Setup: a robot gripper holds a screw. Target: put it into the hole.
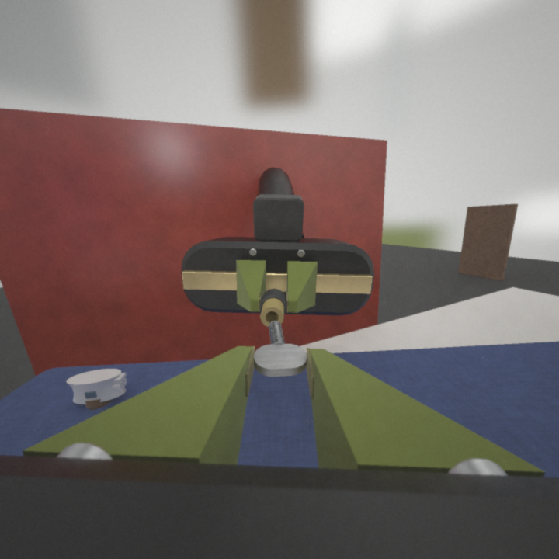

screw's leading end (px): (274, 325)
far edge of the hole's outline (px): (271, 323)
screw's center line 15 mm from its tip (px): (278, 349)
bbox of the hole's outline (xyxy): [265, 311, 278, 323]
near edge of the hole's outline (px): (272, 311)
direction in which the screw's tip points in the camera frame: [-0.10, -0.33, 0.94]
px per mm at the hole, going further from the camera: 2.1
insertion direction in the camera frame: [0.02, -0.23, 0.97]
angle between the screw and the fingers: 9 degrees
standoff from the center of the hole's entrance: 11.4 mm
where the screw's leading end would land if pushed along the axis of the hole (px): (275, 314)
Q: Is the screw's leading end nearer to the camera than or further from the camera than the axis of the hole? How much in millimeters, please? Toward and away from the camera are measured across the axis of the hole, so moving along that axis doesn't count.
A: 1.7 mm nearer
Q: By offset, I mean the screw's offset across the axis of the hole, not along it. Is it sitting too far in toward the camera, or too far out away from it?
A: Too far in toward the camera
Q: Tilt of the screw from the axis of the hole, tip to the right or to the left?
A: left
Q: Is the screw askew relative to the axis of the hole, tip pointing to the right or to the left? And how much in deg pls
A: 8 degrees left
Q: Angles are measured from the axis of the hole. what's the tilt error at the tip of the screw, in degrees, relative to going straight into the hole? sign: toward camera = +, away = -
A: +5°
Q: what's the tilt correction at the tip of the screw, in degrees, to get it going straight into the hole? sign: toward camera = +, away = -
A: -5°
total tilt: 9 degrees
